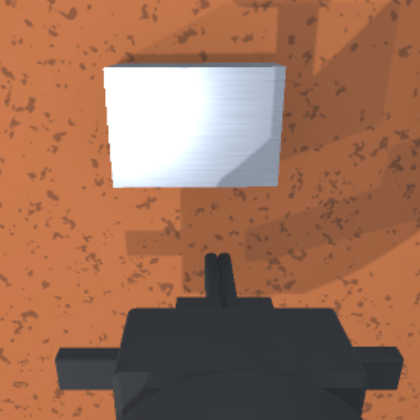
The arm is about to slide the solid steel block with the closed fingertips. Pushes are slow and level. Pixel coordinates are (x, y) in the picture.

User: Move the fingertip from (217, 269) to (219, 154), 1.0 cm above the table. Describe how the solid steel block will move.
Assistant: It slides, and turns counterclockwise by about 15° (seen from above).
